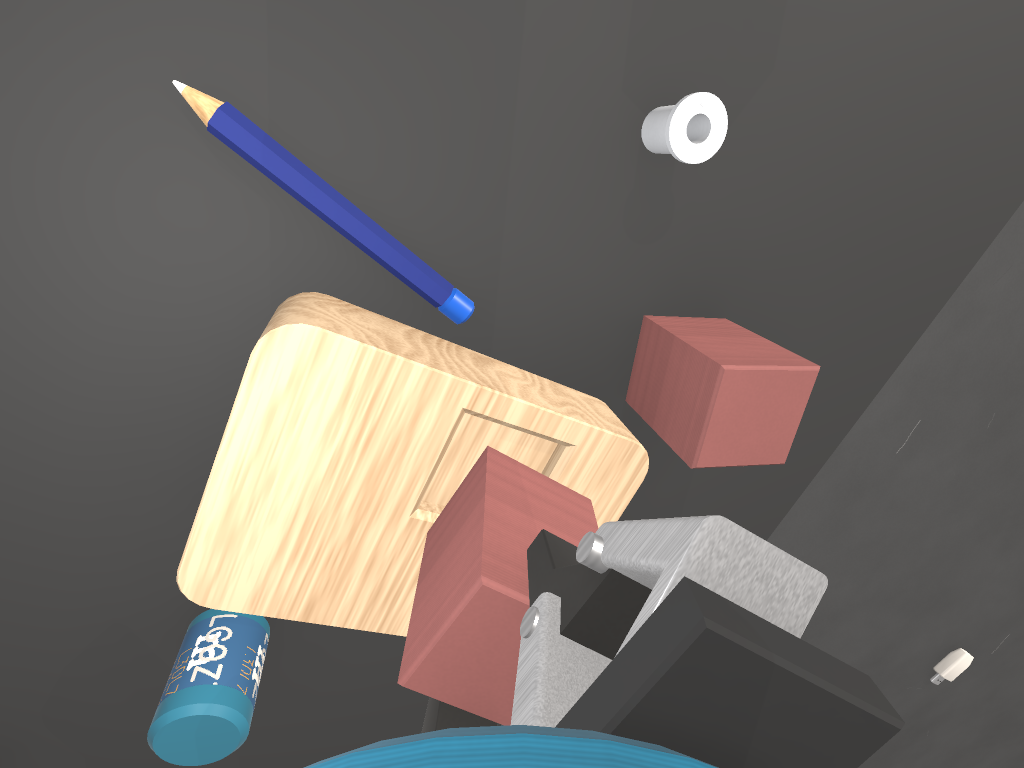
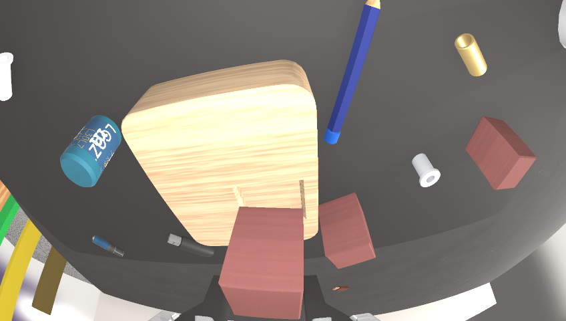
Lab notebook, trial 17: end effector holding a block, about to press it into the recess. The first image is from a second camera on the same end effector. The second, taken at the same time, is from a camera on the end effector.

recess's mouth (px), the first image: (494, 481)
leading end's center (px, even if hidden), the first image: (508, 514)
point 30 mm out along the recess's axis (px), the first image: (519, 553)
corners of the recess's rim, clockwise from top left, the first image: (466, 416), (568, 449), (518, 537), (418, 513)
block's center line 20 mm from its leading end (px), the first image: (509, 569)
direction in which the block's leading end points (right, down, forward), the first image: [-0.02, -0.40, 0.92]
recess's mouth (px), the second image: (272, 205)
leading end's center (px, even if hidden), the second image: (272, 227)
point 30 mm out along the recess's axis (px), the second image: (273, 253)
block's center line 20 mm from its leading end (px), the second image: (268, 258)
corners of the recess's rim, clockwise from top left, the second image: (236, 189), (299, 182), (302, 218), (250, 223)
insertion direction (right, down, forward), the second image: [-0.04, -0.67, 0.74]
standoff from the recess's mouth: 14.3 mm
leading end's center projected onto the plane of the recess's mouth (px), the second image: (272, 206)
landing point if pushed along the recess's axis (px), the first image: (496, 482)

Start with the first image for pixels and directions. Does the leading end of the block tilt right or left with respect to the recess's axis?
right

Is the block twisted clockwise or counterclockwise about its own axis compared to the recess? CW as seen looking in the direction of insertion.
clockwise

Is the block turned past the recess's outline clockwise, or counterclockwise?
clockwise

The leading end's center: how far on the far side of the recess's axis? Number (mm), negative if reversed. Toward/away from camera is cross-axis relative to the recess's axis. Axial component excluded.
+0.9

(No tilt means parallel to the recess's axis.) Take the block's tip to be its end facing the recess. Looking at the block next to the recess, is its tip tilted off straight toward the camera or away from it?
Its tip is tilted off away from the camera.

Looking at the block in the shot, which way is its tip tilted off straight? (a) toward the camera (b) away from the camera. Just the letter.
b
